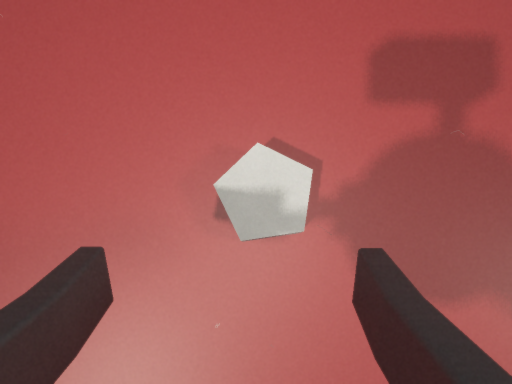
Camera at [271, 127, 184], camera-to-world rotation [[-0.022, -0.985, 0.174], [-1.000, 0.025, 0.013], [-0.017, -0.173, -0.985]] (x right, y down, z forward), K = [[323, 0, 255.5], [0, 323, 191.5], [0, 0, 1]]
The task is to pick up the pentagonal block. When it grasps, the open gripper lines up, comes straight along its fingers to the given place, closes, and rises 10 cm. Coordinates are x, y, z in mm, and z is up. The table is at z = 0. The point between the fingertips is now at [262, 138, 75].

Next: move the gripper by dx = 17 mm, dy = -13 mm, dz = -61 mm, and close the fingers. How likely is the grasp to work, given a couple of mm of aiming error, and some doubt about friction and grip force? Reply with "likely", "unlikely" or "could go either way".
likely

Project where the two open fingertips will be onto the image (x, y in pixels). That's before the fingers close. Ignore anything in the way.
[190, 232] and [344, 233]

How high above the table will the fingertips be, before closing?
13 mm
